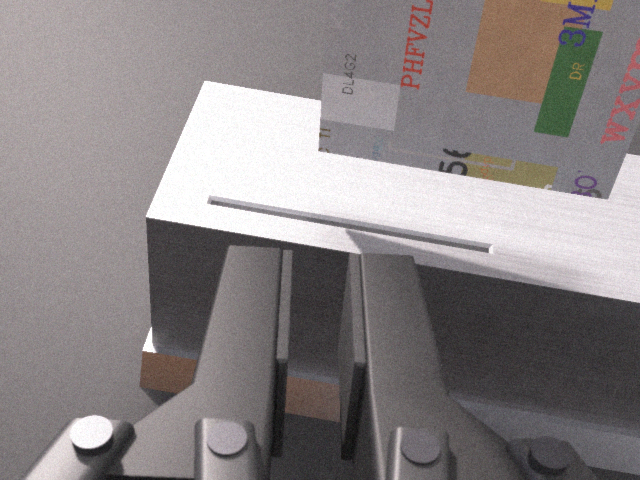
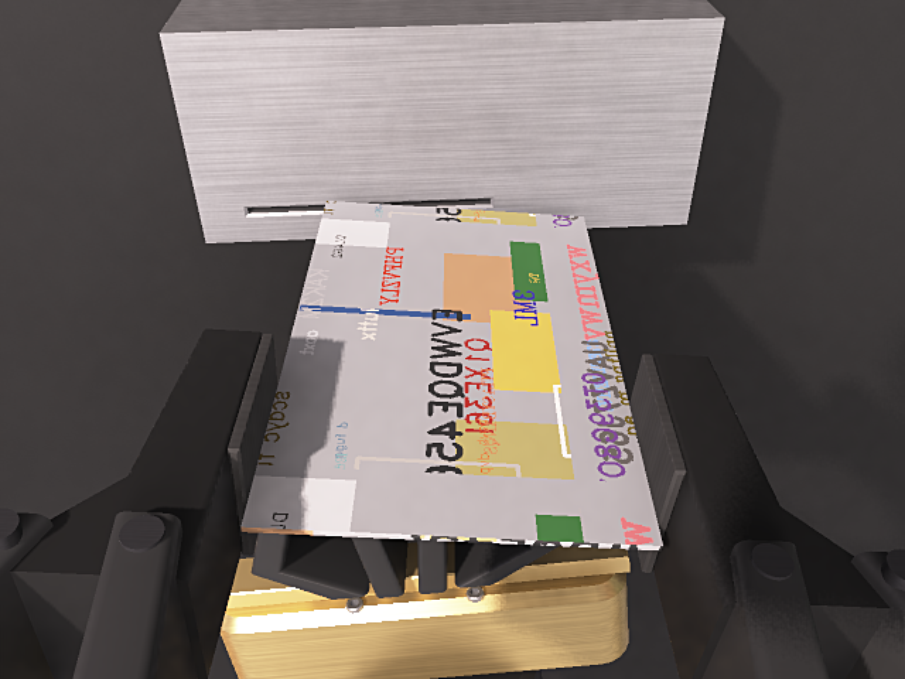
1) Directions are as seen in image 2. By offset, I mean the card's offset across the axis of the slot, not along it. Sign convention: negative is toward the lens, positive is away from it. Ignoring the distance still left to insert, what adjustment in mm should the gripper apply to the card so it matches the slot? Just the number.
5.4
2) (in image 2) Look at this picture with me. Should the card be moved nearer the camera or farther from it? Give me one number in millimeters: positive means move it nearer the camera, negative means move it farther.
-5.4 mm
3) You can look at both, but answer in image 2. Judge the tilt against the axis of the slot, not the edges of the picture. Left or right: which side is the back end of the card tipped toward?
Left
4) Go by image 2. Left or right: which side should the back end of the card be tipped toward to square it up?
Right
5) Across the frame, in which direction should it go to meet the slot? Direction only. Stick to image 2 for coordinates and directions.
left
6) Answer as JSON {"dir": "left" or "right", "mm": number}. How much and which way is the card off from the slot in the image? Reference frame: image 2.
{"dir": "right", "mm": 18.5}
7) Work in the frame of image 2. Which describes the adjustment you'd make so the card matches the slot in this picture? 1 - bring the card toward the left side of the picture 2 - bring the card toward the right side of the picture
1
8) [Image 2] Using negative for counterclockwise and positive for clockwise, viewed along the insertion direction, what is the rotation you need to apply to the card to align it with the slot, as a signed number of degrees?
-4.4°
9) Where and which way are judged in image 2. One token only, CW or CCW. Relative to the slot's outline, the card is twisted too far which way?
CW
